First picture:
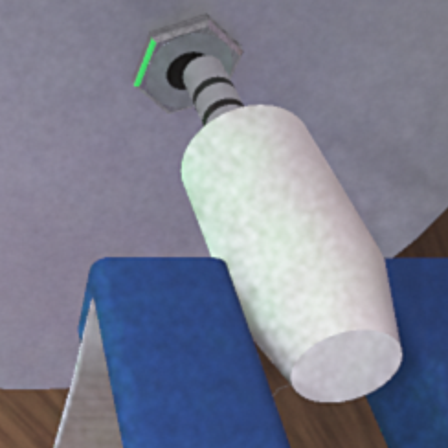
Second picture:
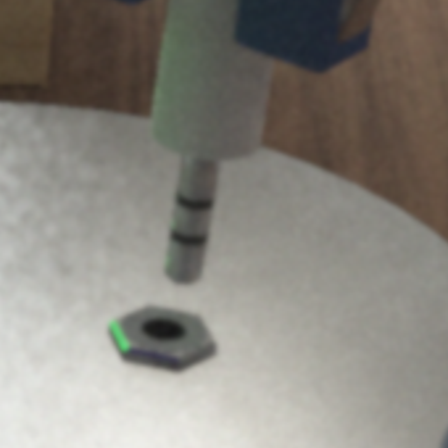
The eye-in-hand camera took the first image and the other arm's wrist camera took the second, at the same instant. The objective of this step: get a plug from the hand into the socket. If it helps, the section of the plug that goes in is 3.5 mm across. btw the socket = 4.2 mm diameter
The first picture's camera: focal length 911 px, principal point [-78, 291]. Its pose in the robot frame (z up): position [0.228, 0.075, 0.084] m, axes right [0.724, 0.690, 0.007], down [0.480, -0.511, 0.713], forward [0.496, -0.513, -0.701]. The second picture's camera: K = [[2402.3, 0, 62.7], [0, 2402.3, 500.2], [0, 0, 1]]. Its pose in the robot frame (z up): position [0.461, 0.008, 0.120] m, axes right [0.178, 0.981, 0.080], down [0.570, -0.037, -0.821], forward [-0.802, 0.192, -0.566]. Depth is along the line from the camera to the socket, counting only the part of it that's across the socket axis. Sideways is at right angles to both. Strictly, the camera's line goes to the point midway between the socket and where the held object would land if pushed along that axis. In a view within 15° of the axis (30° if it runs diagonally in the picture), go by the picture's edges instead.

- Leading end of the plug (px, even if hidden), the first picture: [201, 70]
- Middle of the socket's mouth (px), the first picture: [188, 71]
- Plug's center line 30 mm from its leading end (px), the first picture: [313, 300]
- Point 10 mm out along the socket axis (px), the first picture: [213, 134]
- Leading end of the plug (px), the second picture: [182, 279]
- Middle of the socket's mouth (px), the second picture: [163, 330]
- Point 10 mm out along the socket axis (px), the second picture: [175, 233]
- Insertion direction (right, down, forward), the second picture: [-0.08, 0.82, 0.57]
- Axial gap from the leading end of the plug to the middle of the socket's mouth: 4.2 mm
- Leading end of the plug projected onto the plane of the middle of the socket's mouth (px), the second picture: [177, 318]
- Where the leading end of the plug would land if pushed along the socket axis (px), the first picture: [191, 46]

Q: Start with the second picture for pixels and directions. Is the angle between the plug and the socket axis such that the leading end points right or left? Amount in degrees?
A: Left, 2 deg

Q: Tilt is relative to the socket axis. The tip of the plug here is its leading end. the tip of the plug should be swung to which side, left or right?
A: right

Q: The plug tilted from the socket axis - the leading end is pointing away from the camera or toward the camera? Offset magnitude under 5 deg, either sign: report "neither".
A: neither

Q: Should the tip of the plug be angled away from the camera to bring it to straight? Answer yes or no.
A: yes

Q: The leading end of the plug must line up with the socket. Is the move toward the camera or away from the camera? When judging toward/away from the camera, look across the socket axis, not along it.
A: Toward
